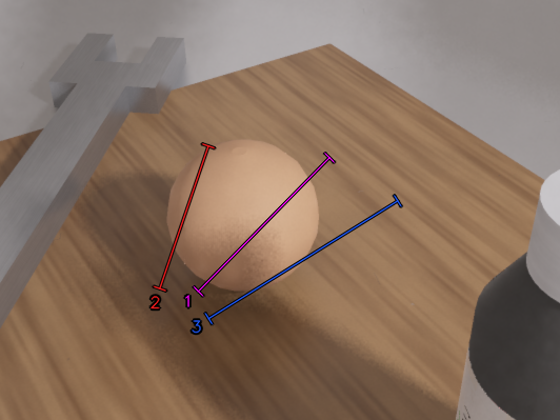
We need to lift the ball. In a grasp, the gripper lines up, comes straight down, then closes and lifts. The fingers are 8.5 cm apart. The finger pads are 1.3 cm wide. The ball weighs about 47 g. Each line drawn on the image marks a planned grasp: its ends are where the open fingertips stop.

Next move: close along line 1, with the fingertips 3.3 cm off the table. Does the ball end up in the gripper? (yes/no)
yes
